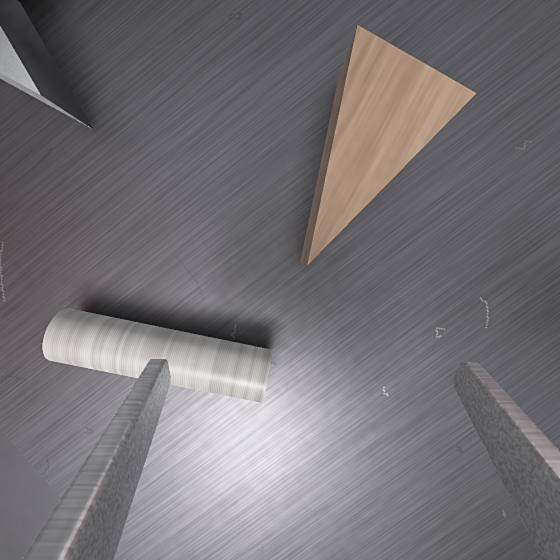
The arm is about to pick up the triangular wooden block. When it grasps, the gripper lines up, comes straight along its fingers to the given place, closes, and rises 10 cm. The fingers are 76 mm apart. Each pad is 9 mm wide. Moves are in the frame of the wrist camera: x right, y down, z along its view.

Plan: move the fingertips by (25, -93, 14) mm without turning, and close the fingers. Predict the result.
It slips out of the fingers as they lift.

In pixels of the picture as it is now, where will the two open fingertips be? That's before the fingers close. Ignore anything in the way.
(266, 52) and (514, 57)

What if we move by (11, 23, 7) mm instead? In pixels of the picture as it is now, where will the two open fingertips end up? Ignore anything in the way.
(214, 445) and (481, 447)

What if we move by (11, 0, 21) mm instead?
(222, 352) and (455, 355)

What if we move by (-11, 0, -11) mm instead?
(106, 381) and (431, 384)
